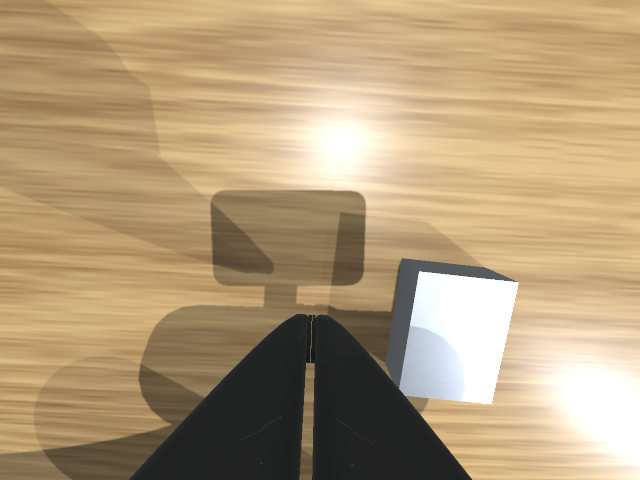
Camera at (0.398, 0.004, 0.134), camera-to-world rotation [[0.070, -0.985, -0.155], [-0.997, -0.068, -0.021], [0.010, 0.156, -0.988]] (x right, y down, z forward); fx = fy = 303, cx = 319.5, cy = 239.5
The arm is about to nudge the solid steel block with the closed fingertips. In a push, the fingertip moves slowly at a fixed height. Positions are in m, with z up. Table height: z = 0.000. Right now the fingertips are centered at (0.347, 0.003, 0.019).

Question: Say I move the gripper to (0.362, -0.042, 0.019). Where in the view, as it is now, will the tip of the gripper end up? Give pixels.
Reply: (426, 290)

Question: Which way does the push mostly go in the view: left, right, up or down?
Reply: right

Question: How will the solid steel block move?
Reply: It slides, and turns clockwise by about 25° (seen from above).
